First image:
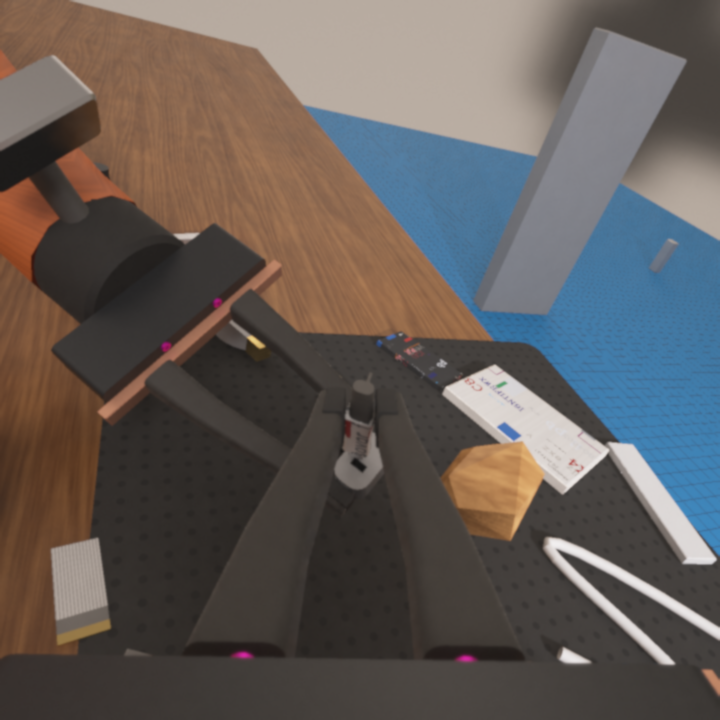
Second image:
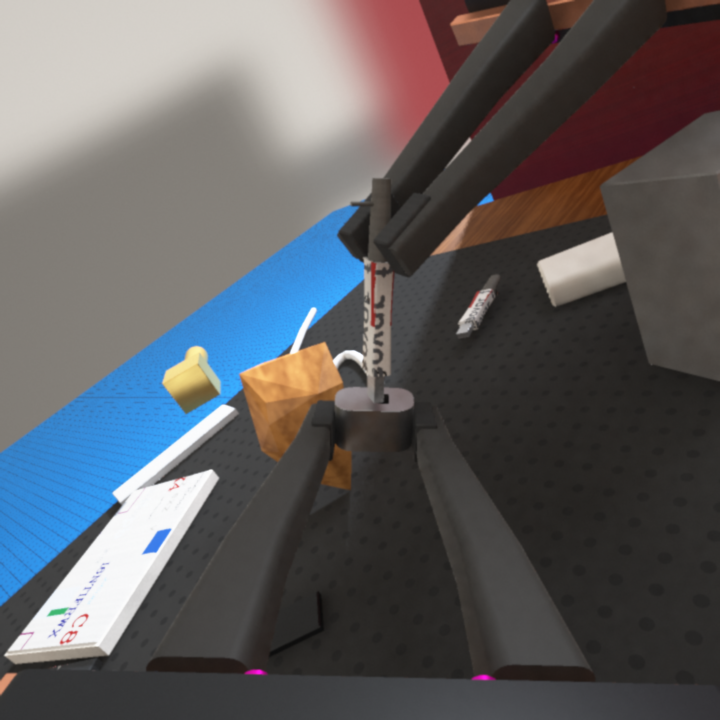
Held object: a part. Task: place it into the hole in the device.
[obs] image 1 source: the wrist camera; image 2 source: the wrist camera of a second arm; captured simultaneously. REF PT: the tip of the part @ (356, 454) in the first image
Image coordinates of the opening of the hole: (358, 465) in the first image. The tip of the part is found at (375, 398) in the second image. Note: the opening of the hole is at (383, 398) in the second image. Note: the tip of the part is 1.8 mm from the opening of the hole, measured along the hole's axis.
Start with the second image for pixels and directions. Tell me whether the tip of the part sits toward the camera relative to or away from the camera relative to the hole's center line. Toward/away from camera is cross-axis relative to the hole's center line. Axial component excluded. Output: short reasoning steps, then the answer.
The second image: leading end at (375, 398), hole at (383, 398)
The first image: leading end at (356, 454), hole at (358, 465)
Let g be the gap along the axis, d the offset away from the second image's camera, and s the offset to the right in the second image
s ≈ -2.8 mm
In the second image it looks 0.0 mm out along the axis: 0.89 g + 0.46 d = 0.0
In the first image it looks -1.2 mm across the axis (right is positive): 0.8 d - 0.59 s = -1.2
Solving: g = 1.8 mm, d = -3.6 mm
Final answer: Toward
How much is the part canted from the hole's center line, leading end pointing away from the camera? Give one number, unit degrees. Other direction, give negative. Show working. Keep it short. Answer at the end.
If it were straight, the part would be seen about 63° from end-on
It's seen about 65° from end-on
Its back end leans 65 - 63 = 2° away from the camera, so its leading end points toward the camera
Final answer: -2
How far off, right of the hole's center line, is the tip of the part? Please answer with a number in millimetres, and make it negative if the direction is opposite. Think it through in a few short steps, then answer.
Leading end at (375, 398), hole at (383, 398)
Gap along the axis ≈ 1.8 mm
Pushed straight in, it lands at (375, 403)
Its miss has a component of 8.2 px left
Scale that way ≈ 2.9 px/mm
Offset = 8.2 / 2.9 = 2.8 mm
Final answer: -2.8
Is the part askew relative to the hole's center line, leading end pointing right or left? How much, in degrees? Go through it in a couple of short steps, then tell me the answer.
Leading end at (375, 398)
50 mm back along its center line: (379, 249)
If it were straight, that would be at (377, 250)
The difference has a component of 1.6 px right
At about 3.3 px/mm, that's 1.6 / 3.3 = 0.5 mm
Its back end leans asin(0.5 / 50) = 1° that way, so its leading end points left
Final answer: Left, 1°
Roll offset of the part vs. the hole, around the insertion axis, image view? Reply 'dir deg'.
ccw 20
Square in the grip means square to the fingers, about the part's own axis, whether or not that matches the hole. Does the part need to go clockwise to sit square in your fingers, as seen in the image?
No
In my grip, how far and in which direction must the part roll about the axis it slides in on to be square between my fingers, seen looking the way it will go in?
17° counterclockwise
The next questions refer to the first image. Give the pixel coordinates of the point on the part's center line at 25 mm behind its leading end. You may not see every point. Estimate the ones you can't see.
(358, 435)
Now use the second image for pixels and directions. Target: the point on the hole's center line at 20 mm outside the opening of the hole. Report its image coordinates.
(384, 345)
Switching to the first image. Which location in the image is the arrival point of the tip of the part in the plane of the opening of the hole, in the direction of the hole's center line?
(356, 455)
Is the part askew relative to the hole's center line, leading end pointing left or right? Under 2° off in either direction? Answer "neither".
neither
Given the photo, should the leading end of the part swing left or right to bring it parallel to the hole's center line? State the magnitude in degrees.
Right, 1°
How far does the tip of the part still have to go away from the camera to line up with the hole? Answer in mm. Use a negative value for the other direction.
-4.4
